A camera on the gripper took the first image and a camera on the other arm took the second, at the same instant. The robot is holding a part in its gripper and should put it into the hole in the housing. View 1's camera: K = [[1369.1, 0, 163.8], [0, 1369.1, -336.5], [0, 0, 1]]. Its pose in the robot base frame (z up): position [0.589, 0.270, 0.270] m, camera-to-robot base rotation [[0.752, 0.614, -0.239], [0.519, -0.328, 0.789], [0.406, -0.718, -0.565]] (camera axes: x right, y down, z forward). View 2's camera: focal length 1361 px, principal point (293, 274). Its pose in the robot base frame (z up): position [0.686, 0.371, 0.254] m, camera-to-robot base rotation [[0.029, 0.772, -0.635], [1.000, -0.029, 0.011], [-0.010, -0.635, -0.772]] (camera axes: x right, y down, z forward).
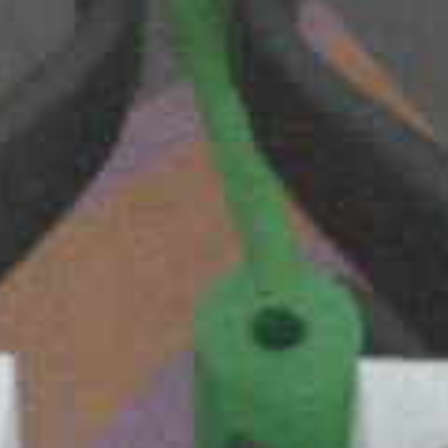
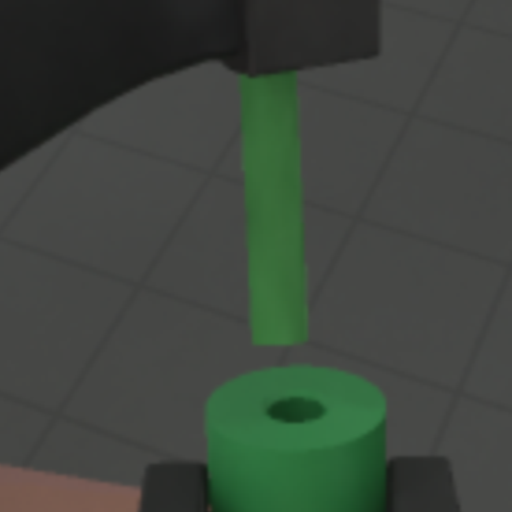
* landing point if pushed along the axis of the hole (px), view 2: (282, 409)
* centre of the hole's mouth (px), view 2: (296, 405)
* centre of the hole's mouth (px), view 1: (277, 324)
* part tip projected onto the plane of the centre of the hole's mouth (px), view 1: (277, 336)
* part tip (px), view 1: (279, 283)
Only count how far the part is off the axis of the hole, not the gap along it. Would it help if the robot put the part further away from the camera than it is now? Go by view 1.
Yes
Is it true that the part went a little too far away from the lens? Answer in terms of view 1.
No
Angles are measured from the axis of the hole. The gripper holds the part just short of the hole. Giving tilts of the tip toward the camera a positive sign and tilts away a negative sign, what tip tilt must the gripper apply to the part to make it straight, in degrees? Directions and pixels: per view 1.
-7°
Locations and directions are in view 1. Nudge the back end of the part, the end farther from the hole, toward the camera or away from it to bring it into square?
Toward the camera
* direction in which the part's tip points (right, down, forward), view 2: [0.04, 1.00, 0.08]
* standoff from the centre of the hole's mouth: 8 mm
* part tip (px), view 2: (280, 341)
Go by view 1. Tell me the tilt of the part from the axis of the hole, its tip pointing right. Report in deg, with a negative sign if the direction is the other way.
+16
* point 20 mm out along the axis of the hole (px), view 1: (282, 184)
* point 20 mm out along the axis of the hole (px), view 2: (291, 224)
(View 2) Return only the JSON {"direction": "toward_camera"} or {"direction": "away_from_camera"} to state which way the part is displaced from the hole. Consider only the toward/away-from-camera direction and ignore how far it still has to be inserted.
{"direction": "toward_camera"}
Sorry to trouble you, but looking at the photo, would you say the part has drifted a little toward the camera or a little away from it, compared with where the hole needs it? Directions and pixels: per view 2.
toward
